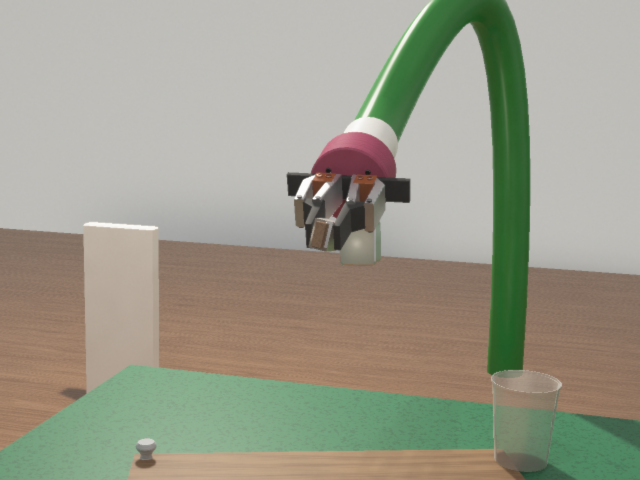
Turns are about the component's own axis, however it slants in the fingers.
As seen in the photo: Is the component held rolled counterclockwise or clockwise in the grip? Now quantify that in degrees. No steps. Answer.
clockwise, 10°
